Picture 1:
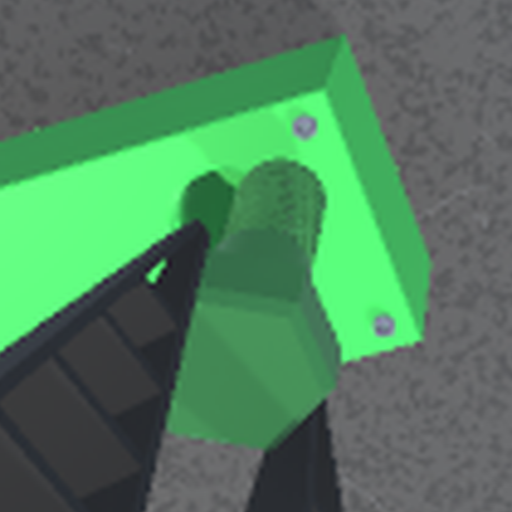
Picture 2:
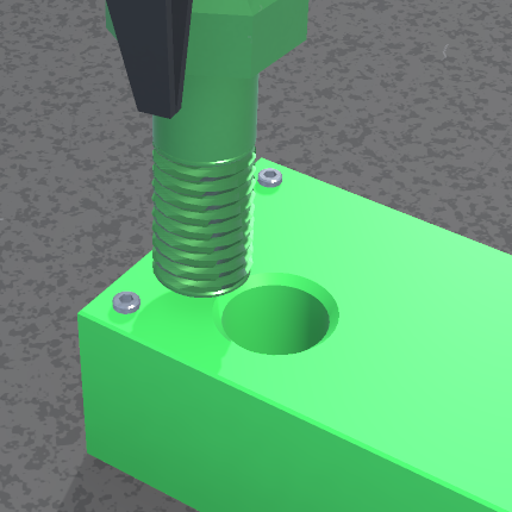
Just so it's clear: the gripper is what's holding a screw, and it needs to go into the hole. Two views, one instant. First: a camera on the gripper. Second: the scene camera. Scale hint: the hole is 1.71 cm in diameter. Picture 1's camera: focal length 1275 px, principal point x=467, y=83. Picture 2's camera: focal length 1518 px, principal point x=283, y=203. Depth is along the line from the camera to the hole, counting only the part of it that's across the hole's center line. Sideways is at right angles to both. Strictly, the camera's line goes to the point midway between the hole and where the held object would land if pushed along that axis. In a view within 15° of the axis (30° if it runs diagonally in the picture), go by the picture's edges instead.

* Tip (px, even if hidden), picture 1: x=282, y=197
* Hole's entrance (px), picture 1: x=223, y=216
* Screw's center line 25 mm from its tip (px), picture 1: x=261, y=271
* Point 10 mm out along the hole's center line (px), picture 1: x=211, y=242
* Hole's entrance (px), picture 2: x=275, y=312
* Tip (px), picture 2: x=202, y=270
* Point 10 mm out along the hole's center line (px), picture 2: x=277, y=262
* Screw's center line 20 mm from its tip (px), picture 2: x=204, y=163
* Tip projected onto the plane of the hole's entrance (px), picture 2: x=202, y=288
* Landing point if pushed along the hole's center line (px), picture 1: x=286, y=188
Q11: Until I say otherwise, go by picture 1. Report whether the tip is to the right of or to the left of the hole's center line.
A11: Right
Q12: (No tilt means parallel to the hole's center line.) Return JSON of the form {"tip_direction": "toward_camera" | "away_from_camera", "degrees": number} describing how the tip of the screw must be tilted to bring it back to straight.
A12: {"tip_direction": "away_from_camera", "degrees": 2}
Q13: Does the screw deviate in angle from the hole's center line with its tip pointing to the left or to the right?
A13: Left
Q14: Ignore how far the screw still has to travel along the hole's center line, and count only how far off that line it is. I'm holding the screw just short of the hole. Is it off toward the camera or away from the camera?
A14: It's off toward the camera.
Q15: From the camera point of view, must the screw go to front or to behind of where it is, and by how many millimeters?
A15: To behind, 10.0 mm
